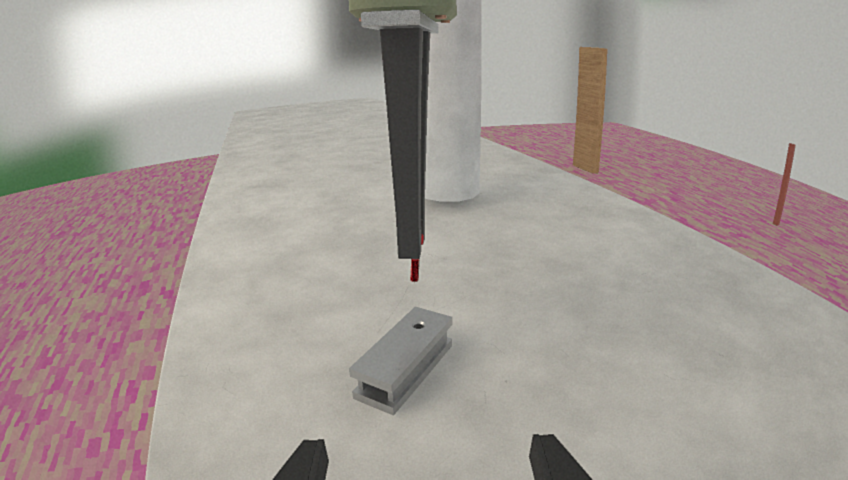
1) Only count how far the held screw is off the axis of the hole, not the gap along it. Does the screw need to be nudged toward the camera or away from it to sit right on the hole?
Toward it

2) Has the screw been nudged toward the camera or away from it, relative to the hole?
Away from it

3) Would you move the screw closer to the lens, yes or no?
Yes

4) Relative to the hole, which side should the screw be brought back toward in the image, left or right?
Right
